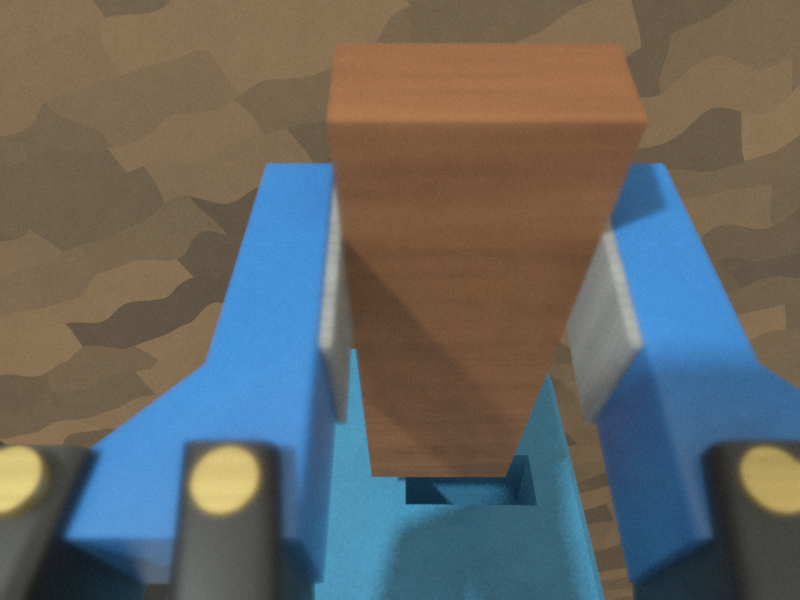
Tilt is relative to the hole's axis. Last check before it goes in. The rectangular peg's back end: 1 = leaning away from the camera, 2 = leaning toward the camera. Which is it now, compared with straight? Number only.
2

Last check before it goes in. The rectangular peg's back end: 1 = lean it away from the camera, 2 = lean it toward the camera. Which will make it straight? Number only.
1

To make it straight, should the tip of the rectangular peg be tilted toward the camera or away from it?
The tip should be tilted 14° toward the camera.

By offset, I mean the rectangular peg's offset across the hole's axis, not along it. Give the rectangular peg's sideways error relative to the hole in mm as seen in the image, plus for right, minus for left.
-7.0 mm

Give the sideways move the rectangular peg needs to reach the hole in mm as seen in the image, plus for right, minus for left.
+7.0 mm

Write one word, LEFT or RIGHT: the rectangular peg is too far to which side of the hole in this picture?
LEFT
